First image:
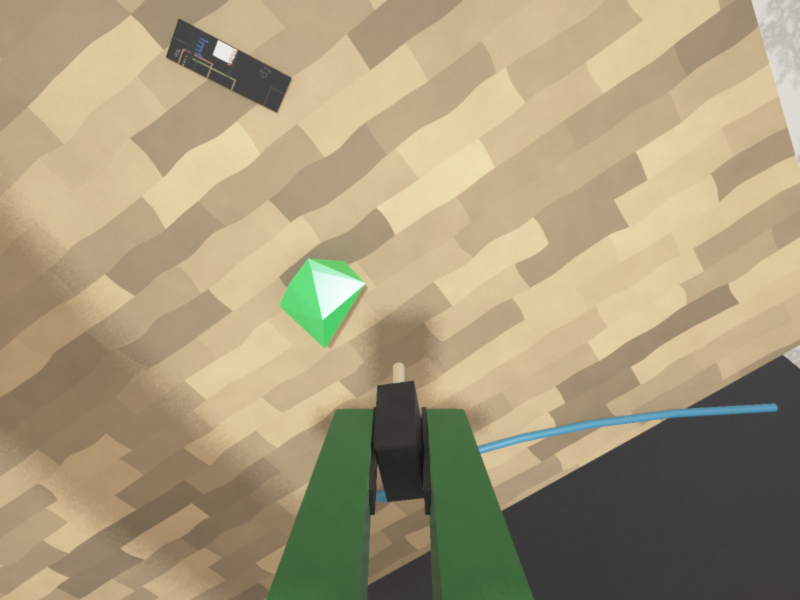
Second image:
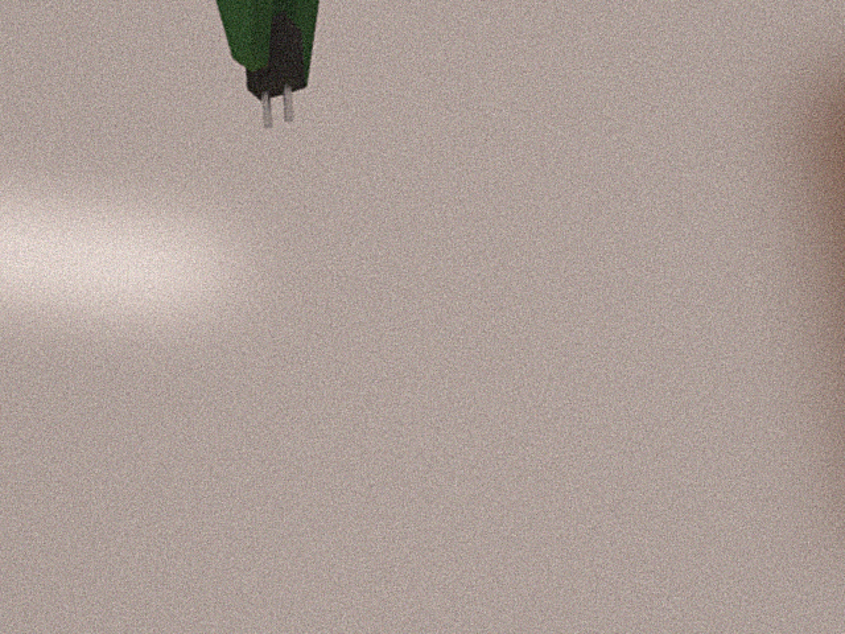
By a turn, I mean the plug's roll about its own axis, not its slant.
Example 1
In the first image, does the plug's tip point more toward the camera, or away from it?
Away
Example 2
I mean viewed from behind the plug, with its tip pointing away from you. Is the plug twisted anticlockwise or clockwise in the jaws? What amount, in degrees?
Anticlockwise, 9.2 deg
